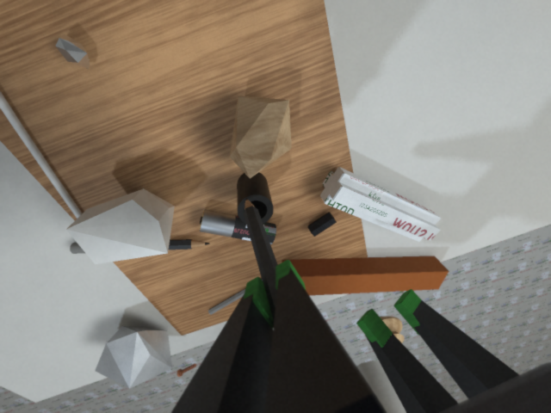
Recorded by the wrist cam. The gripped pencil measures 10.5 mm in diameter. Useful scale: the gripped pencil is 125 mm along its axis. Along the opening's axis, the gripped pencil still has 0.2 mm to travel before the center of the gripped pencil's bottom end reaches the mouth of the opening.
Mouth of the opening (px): (255, 210)
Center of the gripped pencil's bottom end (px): (246, 198)
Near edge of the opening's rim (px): (254, 200)
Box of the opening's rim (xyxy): [243, 200, 267, 220]
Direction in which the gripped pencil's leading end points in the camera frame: [-0.26, -0.56, 0.78]
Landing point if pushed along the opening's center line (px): (246, 198)
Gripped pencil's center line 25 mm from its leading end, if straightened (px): (247, 216)
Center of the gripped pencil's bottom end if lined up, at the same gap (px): (255, 210)
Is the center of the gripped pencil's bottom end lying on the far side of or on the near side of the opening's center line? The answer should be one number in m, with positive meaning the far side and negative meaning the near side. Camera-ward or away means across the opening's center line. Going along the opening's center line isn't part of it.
-0.0117
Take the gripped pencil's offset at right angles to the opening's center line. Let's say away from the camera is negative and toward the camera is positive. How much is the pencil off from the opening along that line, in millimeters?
+11.7 mm
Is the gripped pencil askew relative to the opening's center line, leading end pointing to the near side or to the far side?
Near side
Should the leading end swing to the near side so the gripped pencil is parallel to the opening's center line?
No
